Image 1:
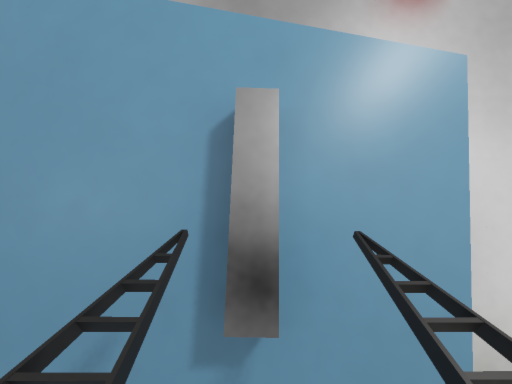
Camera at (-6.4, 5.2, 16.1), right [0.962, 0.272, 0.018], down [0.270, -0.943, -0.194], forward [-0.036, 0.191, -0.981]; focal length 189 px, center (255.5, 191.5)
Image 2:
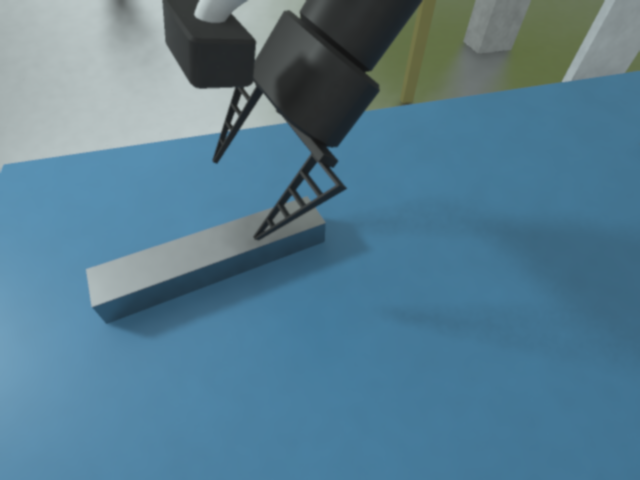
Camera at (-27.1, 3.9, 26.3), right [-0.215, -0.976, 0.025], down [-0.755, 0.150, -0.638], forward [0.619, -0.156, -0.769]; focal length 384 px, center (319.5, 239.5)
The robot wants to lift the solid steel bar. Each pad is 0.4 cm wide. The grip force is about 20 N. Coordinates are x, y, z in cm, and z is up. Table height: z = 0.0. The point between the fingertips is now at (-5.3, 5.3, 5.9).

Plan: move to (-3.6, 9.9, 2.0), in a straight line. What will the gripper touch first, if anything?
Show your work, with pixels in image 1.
Path of the gripper's tip: (271, 233) to (303, 178)
Height above the table: 5.9 cm to 2.0 cm
After 5.3 cm, a finger hits the solid steel bar at (239, 186).
Answer: The solid steel bar
